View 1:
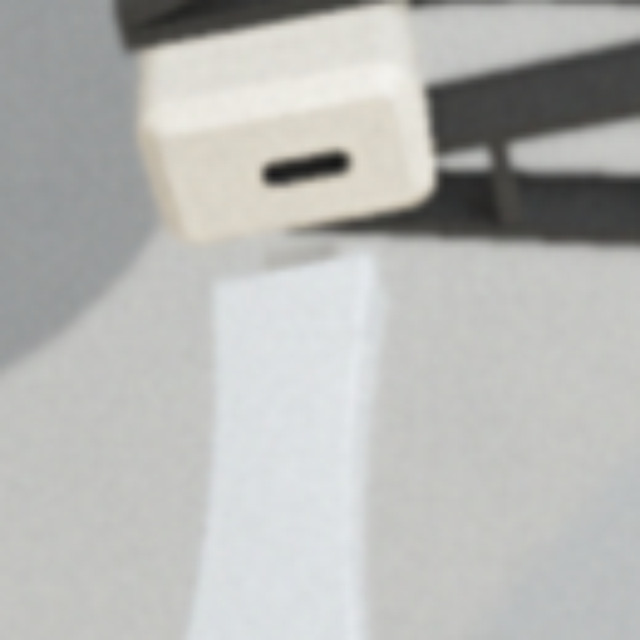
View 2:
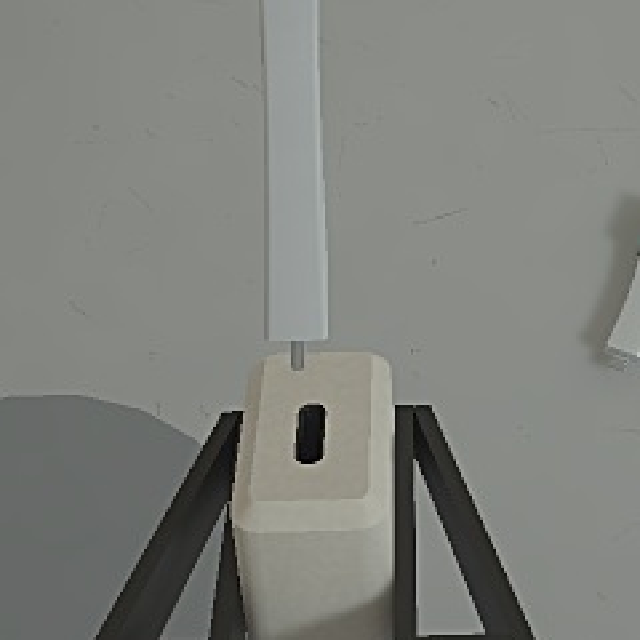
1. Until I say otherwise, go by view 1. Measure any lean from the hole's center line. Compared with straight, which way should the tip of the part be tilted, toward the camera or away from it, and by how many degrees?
Toward the camera, 2°

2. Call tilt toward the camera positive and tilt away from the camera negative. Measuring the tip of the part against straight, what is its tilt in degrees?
-2°

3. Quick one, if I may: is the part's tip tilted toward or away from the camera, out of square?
Away

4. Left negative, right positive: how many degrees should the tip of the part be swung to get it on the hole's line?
-4°

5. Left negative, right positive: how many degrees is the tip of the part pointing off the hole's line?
4°
